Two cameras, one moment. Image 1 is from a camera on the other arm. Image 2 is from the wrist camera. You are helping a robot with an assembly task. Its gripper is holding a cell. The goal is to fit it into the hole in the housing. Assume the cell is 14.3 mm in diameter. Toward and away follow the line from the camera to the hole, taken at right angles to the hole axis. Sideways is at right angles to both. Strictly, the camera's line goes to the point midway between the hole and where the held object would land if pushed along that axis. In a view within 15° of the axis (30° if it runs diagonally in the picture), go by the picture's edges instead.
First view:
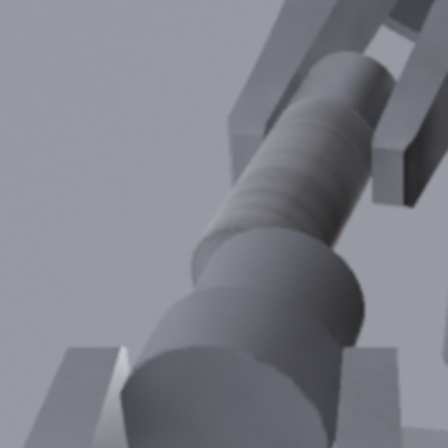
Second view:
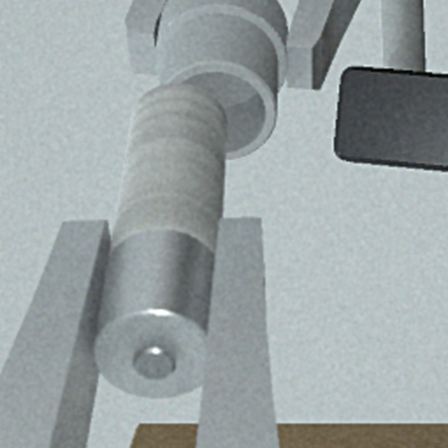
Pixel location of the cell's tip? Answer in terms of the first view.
(248, 281)

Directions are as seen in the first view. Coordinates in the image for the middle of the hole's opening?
(285, 297)

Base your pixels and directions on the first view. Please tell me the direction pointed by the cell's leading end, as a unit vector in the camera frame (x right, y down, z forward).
[-0.20, 0.58, -0.79]

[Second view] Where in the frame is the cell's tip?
(179, 122)

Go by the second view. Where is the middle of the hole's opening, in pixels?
(216, 113)

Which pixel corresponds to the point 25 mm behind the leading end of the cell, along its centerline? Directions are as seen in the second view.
(168, 226)

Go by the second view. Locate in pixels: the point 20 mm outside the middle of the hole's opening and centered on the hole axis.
(209, 195)

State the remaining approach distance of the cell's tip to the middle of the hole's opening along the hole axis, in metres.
0.004 m

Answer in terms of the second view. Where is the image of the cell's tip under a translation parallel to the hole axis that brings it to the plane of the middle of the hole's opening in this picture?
(181, 108)

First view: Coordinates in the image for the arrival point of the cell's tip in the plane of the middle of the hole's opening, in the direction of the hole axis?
(239, 299)

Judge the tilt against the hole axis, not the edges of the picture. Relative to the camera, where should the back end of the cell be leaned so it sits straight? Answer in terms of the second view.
Away from the camera

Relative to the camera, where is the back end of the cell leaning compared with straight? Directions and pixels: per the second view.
Toward the camera

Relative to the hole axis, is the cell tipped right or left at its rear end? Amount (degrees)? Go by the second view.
1 deg right

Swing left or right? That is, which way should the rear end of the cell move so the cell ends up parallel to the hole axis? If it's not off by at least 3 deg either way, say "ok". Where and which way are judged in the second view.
ok

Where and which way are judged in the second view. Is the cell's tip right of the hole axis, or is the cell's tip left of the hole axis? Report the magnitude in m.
0.005 m left

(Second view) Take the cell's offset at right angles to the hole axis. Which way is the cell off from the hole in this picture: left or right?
left

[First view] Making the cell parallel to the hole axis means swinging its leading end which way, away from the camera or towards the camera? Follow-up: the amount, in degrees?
1 deg away
